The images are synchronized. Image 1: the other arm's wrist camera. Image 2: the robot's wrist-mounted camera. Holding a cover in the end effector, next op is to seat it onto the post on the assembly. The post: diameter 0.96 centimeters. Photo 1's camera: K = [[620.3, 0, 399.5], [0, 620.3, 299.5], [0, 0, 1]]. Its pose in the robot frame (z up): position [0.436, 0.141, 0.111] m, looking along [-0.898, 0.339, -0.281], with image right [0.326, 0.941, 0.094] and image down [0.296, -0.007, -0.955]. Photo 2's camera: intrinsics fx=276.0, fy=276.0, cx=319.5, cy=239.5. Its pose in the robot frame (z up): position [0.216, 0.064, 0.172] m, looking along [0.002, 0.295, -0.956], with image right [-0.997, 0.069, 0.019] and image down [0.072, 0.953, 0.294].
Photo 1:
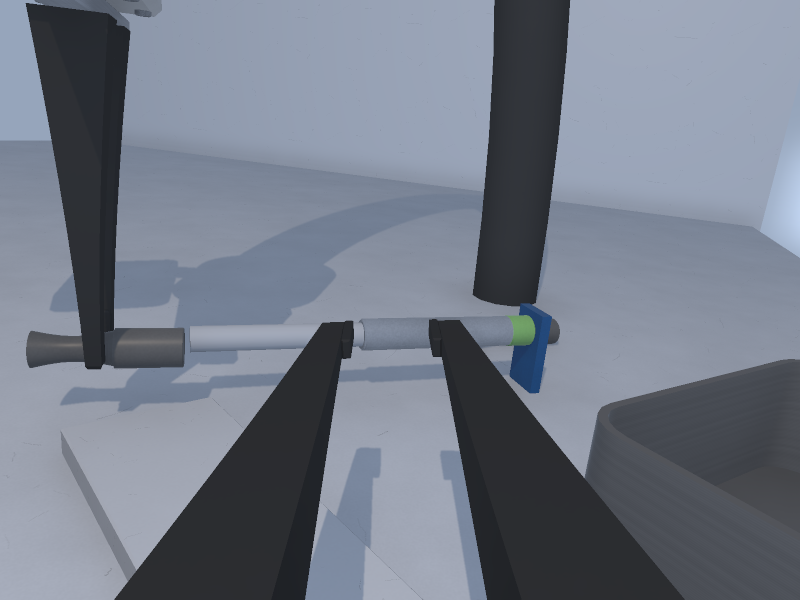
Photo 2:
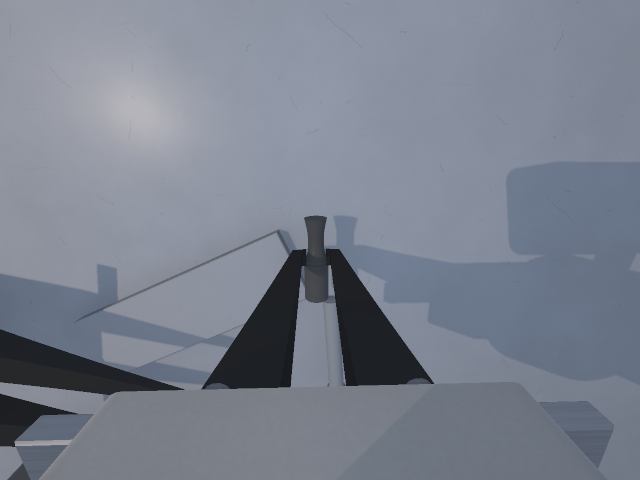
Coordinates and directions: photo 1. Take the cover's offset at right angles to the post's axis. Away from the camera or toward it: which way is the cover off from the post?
toward
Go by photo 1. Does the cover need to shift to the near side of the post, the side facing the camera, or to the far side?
far
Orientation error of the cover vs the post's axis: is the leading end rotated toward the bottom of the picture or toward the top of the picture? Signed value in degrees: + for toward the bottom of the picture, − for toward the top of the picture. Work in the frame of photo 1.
1
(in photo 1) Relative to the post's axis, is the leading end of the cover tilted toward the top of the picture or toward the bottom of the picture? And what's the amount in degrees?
1° down
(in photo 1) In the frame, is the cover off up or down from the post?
down
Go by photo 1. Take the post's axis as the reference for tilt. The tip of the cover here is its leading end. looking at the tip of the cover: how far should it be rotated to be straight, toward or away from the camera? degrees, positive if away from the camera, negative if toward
+3°
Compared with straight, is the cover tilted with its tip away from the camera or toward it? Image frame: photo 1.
It's tilted with its tip toward the camera.
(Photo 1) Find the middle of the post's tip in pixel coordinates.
(189, 339)
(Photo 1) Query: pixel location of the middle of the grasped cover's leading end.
(184, 347)
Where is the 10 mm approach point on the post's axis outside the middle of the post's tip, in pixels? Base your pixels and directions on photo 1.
(160, 339)
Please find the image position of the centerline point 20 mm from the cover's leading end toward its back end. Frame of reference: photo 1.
(122, 348)
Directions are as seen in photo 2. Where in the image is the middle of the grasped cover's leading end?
(316, 297)
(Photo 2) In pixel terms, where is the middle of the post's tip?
(330, 299)
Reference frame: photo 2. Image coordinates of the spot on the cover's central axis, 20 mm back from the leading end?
(316, 265)
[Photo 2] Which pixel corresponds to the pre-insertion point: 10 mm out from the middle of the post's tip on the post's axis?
(329, 284)
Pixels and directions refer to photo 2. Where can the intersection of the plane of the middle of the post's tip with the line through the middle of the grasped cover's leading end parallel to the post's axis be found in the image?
(317, 300)
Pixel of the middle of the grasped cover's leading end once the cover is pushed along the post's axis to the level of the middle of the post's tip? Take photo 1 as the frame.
(190, 347)
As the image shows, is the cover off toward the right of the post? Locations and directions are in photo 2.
No
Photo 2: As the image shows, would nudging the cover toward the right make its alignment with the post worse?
No
